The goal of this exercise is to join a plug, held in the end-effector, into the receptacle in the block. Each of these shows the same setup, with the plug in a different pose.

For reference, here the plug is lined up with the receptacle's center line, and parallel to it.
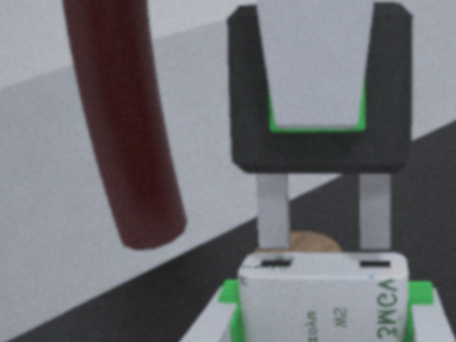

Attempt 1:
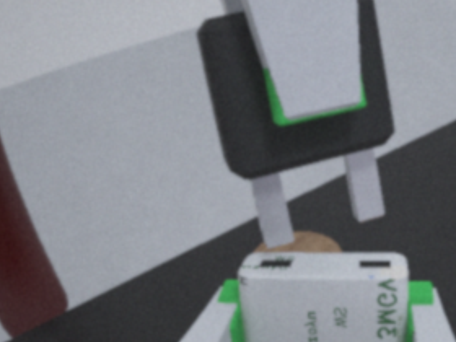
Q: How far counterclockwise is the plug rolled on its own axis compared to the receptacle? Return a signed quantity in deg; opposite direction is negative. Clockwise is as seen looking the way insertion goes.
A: 20
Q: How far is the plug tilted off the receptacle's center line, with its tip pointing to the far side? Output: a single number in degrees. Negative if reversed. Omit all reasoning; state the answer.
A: 4
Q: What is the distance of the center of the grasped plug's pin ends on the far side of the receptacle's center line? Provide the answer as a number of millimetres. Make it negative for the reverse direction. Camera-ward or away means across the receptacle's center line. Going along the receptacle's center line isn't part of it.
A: 8
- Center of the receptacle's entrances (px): [325, 263]
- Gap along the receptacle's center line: 5 mm

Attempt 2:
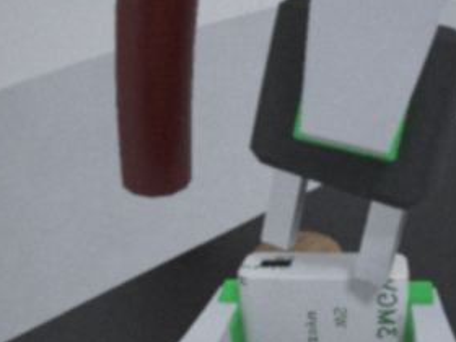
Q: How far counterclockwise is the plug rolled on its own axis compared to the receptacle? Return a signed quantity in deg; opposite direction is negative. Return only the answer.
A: -21
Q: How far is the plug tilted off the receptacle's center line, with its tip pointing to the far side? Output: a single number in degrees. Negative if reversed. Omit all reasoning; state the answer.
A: 2
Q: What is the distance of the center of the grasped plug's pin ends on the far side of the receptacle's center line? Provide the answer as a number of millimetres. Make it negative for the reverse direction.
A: -7
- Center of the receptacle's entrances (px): [325, 263]
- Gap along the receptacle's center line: 3 mm

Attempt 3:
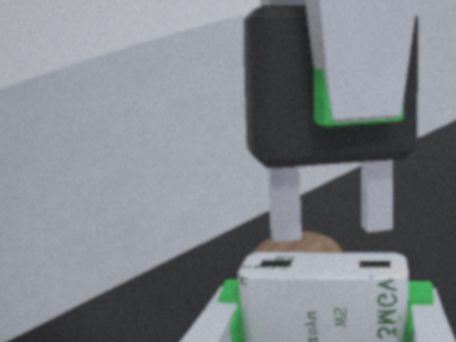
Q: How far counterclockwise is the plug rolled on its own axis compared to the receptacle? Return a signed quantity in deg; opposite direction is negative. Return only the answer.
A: 19
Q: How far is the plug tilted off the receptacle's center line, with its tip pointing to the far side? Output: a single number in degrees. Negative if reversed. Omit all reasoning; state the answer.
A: 0
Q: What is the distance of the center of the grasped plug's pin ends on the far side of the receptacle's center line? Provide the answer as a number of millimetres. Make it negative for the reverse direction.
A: 9
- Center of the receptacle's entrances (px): [325, 263]
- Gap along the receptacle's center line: 4 mm

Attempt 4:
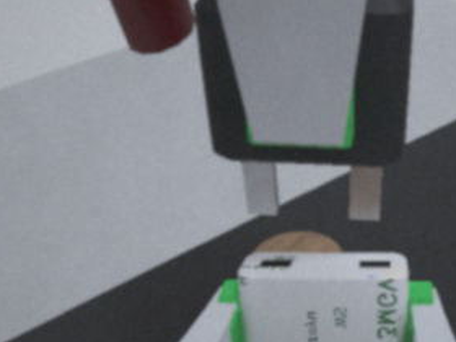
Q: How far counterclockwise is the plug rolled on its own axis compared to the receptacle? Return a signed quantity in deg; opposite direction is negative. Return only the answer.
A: -2
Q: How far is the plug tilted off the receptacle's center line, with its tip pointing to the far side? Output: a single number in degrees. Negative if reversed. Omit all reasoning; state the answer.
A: 24
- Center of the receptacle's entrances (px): [325, 263]
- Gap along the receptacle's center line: 12 mm

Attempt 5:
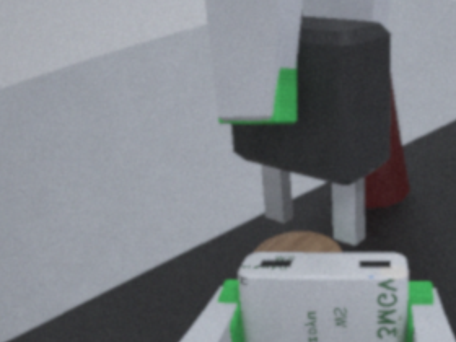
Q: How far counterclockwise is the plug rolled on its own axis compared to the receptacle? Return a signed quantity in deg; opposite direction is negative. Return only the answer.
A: -31
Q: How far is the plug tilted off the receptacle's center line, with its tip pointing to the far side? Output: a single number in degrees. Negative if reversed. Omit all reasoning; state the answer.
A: 10
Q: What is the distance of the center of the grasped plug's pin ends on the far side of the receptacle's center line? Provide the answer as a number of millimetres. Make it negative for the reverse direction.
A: 21
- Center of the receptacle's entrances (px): [325, 263]
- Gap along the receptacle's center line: 2 mm

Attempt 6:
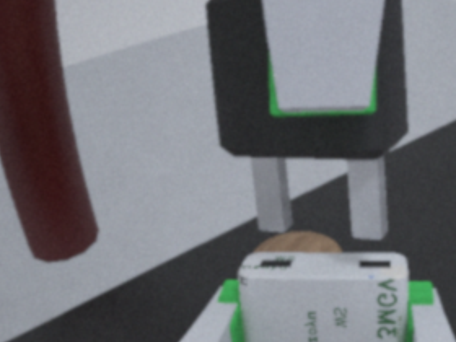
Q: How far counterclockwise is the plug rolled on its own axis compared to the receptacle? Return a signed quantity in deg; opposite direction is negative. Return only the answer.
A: -19
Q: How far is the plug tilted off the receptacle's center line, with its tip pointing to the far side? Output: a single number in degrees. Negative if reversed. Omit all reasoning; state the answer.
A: 3
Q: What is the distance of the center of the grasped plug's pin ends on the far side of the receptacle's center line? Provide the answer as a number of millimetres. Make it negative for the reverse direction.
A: -3
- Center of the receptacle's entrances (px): [325, 263]
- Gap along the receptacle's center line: 8 mm

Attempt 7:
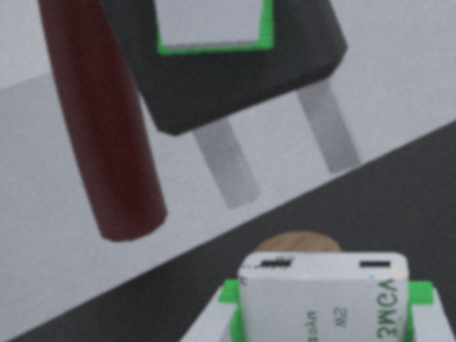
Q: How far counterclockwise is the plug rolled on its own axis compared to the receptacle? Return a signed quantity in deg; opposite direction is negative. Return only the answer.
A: -6
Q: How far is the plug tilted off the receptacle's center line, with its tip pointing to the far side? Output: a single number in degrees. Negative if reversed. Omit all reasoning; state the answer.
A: 4
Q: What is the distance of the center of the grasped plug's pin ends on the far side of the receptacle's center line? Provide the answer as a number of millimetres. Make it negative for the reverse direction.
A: -12
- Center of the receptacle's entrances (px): [325, 263]
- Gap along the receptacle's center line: 21 mm
